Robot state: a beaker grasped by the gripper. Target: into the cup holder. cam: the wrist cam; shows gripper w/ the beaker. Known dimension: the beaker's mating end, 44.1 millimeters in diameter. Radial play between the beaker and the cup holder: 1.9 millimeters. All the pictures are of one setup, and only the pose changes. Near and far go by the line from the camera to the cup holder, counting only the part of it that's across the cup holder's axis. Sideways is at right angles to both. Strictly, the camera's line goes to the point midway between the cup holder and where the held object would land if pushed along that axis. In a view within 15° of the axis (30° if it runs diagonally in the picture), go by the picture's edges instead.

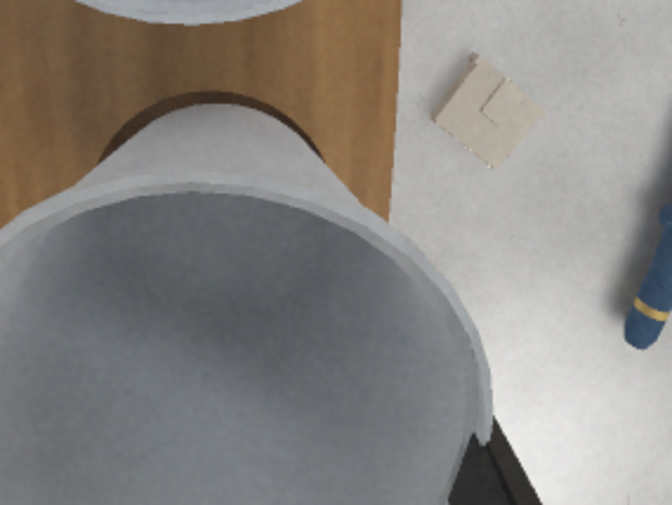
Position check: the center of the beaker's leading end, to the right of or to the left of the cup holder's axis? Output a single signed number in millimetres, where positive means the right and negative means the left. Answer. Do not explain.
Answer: +1

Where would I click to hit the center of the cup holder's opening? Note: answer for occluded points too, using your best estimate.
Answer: [211, 212]

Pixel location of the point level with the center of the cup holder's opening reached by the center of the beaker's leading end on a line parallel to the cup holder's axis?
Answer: [217, 213]

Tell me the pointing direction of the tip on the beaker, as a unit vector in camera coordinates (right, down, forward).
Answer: [0.02, -0.42, 0.91]

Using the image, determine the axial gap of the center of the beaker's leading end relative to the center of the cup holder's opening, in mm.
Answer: 2 mm

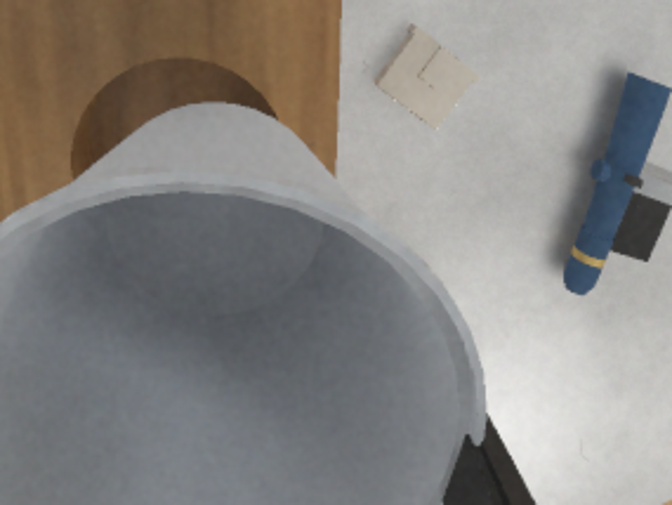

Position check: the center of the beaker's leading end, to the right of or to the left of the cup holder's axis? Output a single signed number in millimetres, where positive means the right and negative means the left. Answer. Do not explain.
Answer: +7

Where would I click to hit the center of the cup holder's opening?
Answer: [178, 165]

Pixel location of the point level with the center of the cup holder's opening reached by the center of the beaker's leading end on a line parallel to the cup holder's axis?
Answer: [212, 178]

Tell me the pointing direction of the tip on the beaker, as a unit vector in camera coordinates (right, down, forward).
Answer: [0.03, -0.43, 0.90]

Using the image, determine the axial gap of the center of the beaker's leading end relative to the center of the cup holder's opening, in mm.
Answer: 23 mm

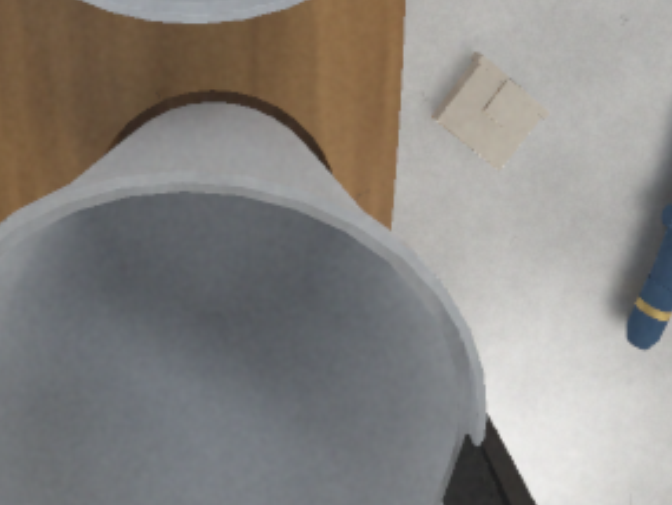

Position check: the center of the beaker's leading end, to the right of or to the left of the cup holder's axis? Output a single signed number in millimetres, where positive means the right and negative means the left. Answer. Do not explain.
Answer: 0

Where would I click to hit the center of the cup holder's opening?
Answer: [214, 212]

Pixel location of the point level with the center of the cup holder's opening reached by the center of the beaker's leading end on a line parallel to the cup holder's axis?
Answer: [214, 212]

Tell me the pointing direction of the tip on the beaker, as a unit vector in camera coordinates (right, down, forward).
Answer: [0.03, -0.43, 0.90]

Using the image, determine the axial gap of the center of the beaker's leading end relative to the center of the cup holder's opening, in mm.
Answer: 2 mm

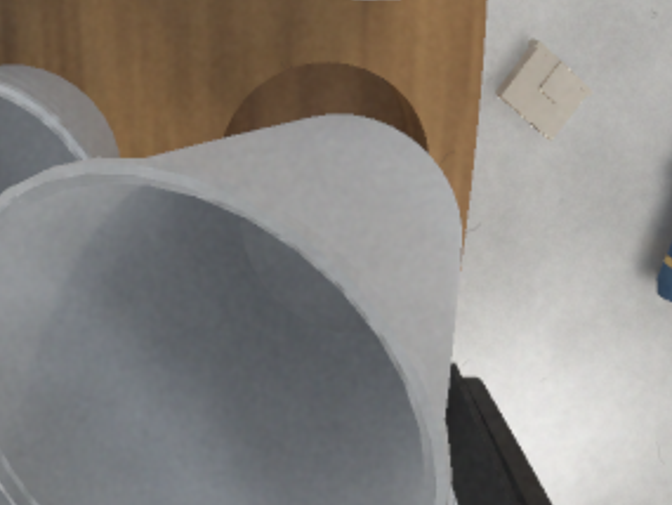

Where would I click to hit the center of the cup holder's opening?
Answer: [325, 167]

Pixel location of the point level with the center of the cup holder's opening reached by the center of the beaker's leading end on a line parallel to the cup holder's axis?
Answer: [326, 180]

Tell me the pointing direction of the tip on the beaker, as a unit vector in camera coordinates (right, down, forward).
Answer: [0.44, -0.37, 0.82]

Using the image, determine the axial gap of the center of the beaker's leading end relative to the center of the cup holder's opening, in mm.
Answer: 30 mm
